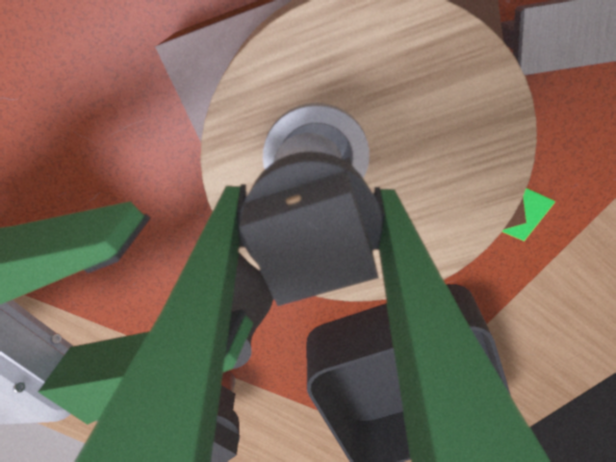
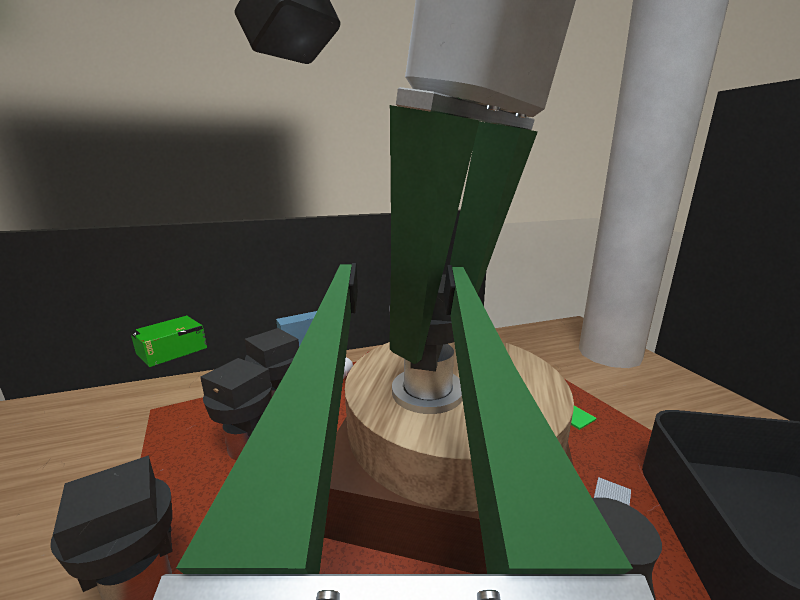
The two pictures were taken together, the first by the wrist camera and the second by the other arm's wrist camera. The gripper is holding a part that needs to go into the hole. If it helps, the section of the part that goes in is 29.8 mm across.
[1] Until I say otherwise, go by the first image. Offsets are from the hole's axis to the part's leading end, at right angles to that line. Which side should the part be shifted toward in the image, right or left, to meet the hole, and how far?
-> Right, 3.5 mm
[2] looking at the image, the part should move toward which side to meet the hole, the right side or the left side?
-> the right side
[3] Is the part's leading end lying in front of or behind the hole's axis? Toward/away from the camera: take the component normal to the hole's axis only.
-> Behind
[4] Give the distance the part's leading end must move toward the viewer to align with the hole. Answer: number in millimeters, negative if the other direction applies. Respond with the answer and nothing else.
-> +1.9
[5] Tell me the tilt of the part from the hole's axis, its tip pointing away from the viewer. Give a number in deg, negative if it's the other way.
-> 0
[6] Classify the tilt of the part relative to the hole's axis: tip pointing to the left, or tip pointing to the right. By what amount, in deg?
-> 0°
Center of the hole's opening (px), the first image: [316, 158]
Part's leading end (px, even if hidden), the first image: [308, 165]
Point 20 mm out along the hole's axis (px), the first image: [317, 178]
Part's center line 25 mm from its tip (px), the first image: [309, 191]
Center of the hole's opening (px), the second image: [427, 385]
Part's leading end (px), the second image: [428, 386]
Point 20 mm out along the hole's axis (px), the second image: [428, 357]
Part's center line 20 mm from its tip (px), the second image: [428, 357]
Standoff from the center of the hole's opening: 1.9 mm
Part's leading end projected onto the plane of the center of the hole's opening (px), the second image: [428, 389]
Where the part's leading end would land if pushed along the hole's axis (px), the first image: [308, 163]
